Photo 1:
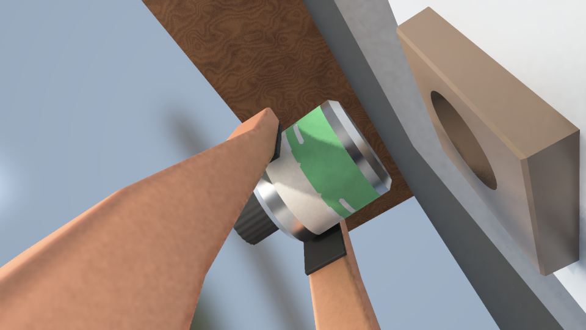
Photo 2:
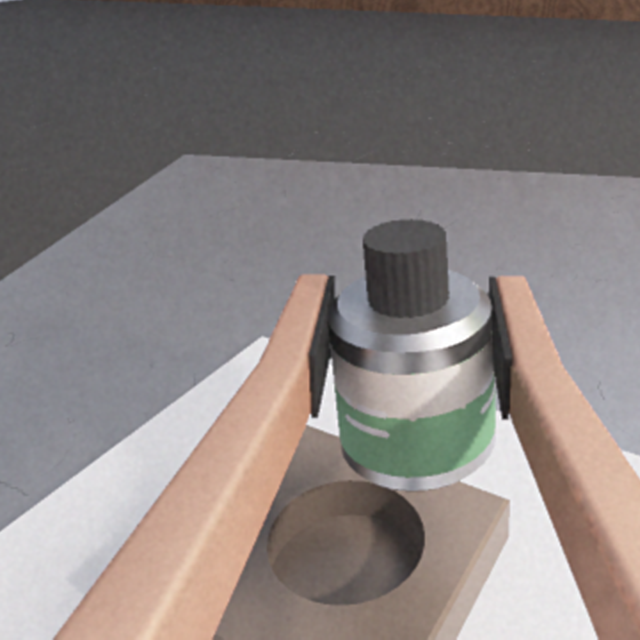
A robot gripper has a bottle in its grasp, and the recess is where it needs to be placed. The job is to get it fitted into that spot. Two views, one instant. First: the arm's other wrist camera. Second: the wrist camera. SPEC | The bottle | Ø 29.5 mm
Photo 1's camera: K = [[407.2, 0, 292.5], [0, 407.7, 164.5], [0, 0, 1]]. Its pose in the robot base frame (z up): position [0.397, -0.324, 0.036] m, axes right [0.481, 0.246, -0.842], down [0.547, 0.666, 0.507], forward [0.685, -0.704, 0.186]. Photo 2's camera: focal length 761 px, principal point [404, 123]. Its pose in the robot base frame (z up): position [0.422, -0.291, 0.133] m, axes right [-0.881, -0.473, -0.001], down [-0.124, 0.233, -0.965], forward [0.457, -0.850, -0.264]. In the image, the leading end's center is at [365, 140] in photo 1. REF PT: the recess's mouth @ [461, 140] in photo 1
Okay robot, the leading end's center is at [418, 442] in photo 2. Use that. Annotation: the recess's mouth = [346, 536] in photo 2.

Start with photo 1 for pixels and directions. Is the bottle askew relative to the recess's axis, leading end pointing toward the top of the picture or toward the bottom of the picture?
up
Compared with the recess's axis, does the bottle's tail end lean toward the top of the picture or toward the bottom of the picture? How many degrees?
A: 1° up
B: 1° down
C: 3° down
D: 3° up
C
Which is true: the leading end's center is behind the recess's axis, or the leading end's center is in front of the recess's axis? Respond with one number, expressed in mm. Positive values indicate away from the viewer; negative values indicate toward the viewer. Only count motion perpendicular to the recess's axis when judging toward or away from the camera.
-5.6
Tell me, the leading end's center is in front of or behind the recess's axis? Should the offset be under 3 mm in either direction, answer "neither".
in front
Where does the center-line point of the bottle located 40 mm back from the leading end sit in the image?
[249, 218]
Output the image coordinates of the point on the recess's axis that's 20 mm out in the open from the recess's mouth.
[396, 177]
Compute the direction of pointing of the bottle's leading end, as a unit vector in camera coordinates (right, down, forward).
[0.81, -0.55, -0.21]
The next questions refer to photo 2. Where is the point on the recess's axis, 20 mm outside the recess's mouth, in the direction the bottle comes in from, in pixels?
[344, 450]
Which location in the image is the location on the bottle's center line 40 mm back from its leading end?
[405, 248]
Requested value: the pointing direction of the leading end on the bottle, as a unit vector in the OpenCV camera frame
[0.06, 0.96, 0.26]
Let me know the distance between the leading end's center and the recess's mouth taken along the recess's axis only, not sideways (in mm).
22.1 mm
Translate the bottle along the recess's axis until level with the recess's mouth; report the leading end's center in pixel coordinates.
[418, 538]
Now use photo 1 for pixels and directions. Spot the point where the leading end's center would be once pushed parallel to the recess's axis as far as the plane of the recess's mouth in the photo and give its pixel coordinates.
[439, 96]
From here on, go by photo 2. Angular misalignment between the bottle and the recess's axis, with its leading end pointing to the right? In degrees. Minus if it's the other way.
+4
